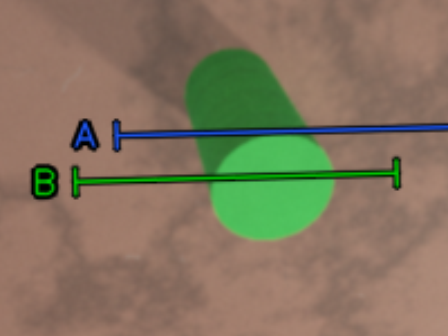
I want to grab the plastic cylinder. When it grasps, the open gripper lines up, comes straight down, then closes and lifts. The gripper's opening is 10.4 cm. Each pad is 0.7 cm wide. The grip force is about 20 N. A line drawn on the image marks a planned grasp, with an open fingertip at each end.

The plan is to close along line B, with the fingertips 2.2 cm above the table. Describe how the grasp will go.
A finger catches its edge, and pushes it aside.
